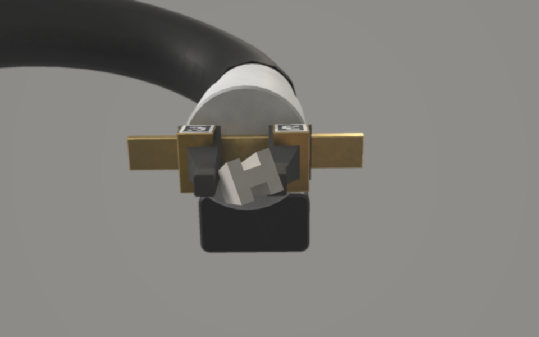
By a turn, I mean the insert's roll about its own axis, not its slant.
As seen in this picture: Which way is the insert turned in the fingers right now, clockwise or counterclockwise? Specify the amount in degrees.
Counterclockwise, 19°
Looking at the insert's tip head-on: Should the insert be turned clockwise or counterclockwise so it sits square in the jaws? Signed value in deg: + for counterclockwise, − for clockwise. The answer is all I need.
-19
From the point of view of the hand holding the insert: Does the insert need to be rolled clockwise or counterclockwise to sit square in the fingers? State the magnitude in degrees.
Counterclockwise, 19°
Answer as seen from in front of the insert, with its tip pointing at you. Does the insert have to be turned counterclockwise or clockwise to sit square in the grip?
Clockwise
